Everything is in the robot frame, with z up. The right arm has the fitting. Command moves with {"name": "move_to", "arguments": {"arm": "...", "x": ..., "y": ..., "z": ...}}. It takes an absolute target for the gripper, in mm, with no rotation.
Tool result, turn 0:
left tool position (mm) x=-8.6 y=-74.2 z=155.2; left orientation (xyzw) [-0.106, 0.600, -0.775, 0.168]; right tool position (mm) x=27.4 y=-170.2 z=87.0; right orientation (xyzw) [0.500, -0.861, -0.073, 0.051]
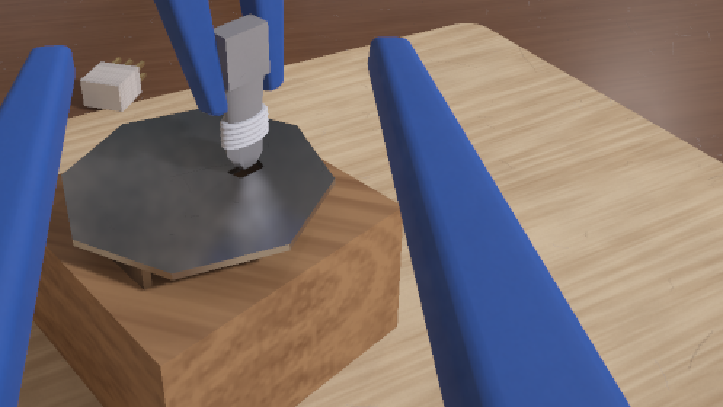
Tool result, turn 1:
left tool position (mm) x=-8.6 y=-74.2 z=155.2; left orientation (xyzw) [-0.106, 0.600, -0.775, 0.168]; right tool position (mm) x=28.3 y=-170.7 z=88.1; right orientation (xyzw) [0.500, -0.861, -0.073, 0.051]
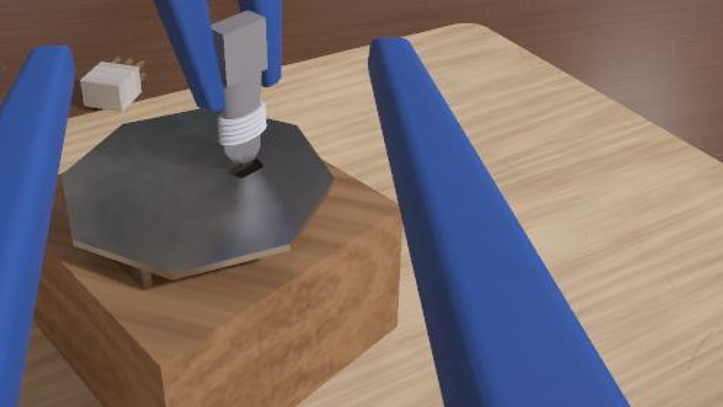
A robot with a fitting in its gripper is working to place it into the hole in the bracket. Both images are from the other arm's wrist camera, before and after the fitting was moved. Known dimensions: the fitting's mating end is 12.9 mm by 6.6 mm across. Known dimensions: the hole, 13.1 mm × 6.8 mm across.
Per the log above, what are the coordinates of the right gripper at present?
x=28.3 y=-170.7 z=88.1
